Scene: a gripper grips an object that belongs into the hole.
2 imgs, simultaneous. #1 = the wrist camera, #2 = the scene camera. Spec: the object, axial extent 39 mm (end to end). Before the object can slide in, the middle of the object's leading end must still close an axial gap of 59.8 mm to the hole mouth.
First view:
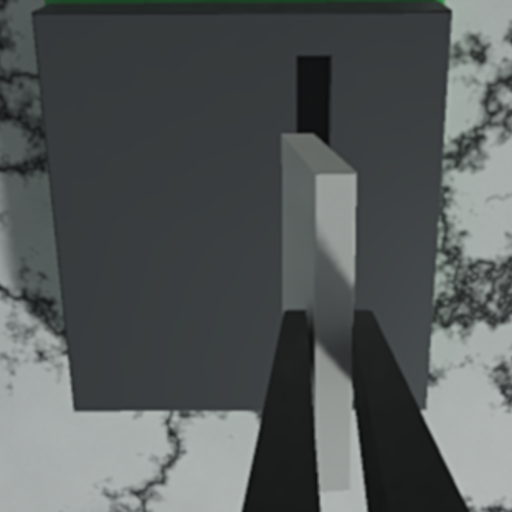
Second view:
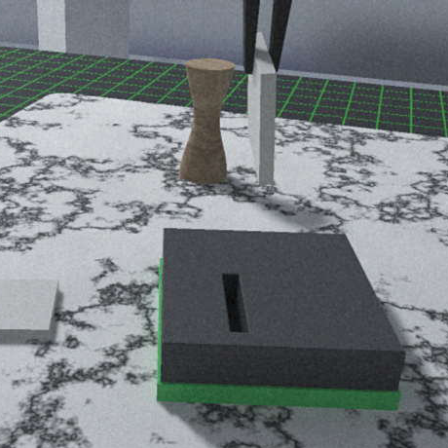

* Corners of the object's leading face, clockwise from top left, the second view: (247, 133), (260, 132), (273, 184), (259, 185)
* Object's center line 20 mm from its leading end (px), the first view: (313, 296)
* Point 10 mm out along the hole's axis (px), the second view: (237, 278)

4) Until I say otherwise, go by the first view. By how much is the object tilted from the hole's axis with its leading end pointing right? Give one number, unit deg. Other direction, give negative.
-6

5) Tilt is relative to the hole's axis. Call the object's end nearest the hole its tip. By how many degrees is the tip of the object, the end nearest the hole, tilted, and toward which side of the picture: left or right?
6° to the left
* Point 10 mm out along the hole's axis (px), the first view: (313, 168)
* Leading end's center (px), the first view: (297, 261)
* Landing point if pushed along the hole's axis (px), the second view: (245, 299)
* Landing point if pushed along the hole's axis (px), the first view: (292, 163)
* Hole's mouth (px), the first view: (312, 156)
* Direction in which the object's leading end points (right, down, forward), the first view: [-0.10, -0.28, 0.95]

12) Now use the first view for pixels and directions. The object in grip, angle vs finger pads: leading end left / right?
Left

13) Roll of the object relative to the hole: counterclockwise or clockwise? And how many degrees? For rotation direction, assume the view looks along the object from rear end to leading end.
0 deg
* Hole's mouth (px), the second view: (235, 300)
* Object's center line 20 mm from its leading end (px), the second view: (260, 105)
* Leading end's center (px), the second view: (259, 157)

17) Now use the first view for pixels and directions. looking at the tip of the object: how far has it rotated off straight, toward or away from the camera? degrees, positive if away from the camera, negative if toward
+6°

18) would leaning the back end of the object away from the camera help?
yes
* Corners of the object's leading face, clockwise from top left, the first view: (281, 133), (312, 133), (311, 380), (283, 381)
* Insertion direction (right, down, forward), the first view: [0.00, -0.40, 0.92]

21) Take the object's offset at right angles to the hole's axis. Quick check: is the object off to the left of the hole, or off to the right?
It's off to the left.

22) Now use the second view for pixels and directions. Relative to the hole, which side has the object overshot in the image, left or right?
Right
